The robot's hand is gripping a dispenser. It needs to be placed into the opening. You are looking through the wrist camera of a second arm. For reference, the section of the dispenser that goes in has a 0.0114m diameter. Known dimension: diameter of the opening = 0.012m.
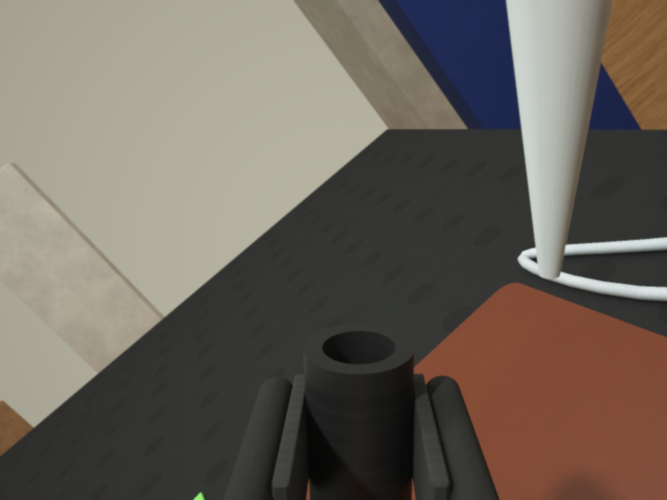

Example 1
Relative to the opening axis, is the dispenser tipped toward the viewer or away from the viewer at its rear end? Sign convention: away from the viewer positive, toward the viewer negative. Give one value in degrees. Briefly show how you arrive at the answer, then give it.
If it were straight, the dispenser would be seen about 70° from end-on
It's seen about 63° from end-on
Its rear end leans 70 - 63 = 7° toward the viewer, so its leading end points away from the viewer
Answer: -7
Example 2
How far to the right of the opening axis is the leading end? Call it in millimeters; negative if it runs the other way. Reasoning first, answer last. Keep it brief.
Leading end at (549, 274), opening at (358, 346)
Gap along the axis ≈ 22.1 mm
Pushed straight in, it lands at (535, 442)
Its miss has a component of 175.8 px to the right
Scale that way ≈ 7.06 px/mm
Offset = 175.8 / 7.06 = 24.9 mm
Answer: 24.9
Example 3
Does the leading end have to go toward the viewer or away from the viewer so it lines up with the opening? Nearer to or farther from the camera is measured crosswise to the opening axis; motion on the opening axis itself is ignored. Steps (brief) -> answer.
Leading end at (549, 274), opening at (358, 346)
Gap along the axis ≈ 22.1 mm
Pushed straight in, it lands at (535, 442)
Its miss has a component of 83.2 px toward the viewer
Scale that way ≈ 3.58 px/mm
Offset = 83.2 / 3.58 = 23.2 mm
Answer: away
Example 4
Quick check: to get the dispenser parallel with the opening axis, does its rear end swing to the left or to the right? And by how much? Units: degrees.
right, 4°
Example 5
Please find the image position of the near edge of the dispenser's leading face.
(551, 279)
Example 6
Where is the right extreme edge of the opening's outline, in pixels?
(395, 348)
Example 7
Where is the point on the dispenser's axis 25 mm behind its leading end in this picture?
(557, 44)
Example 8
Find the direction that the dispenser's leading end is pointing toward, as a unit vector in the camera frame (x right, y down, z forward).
[0.10, 0.91, 0.41]
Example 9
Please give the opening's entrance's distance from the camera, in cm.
10.6 cm
